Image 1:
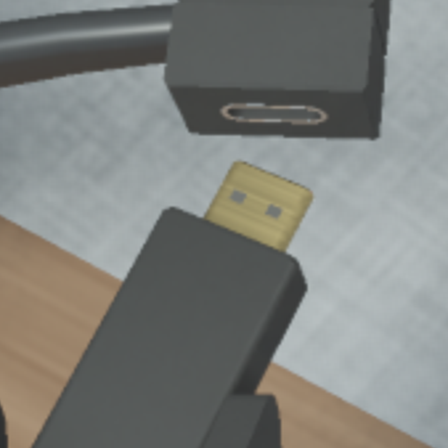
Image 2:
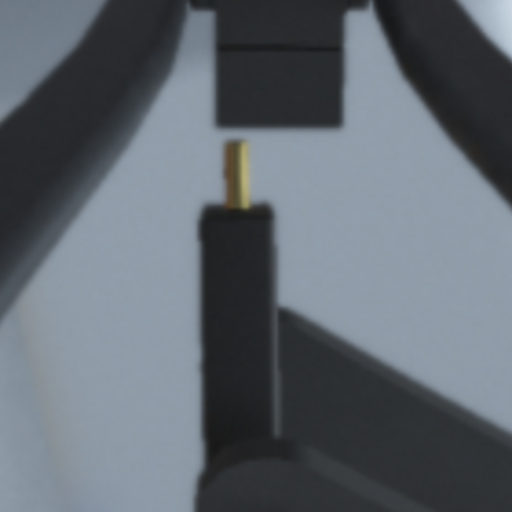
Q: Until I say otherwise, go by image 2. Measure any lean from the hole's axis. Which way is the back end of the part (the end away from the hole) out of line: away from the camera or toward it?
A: Toward it
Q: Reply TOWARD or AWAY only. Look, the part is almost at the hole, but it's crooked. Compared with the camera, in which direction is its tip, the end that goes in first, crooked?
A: AWAY
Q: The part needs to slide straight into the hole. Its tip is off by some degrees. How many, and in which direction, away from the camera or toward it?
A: 21 degrees, away from the camera.
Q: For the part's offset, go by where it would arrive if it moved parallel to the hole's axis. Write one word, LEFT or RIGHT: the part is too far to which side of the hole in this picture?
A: LEFT
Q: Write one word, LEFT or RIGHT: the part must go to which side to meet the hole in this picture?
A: RIGHT
